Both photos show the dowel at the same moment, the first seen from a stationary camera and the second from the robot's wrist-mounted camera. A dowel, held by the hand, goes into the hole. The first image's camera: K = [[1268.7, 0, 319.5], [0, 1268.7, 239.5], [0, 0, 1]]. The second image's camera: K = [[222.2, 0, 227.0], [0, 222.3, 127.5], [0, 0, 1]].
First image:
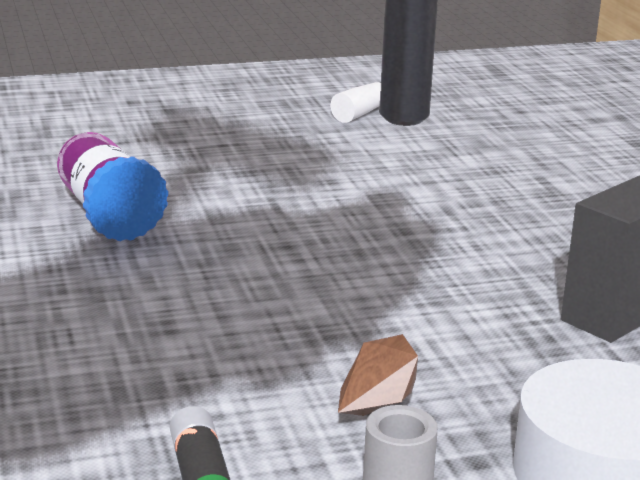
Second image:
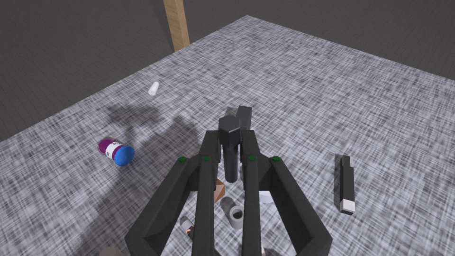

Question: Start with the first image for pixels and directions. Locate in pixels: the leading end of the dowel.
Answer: (404, 119)
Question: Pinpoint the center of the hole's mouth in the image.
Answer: (401, 424)
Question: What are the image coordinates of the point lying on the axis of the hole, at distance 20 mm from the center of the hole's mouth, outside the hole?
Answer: (406, 362)
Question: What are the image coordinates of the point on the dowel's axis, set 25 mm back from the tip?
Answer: (410, 22)
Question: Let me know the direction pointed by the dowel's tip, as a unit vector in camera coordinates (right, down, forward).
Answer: [-0.03, 0.90, 0.43]
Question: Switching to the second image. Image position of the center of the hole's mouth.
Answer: (237, 213)
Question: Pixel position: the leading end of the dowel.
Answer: (231, 177)
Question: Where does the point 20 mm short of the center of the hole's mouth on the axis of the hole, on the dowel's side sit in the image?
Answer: (237, 206)
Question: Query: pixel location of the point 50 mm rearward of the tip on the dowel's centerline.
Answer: (230, 146)
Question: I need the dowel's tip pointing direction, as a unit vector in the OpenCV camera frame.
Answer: [0.03, 0.67, 0.75]
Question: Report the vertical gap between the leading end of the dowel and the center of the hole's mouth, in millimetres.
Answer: 89.0 mm
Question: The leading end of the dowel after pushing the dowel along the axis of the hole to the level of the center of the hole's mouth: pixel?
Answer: (232, 212)
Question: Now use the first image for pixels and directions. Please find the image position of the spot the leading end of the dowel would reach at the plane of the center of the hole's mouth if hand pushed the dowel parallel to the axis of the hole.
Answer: (385, 416)
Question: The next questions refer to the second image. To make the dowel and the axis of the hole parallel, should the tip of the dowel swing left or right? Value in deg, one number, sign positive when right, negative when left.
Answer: 0
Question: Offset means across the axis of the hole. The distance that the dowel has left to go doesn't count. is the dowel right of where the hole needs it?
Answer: no
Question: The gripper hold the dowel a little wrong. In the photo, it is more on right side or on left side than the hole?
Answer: Left side
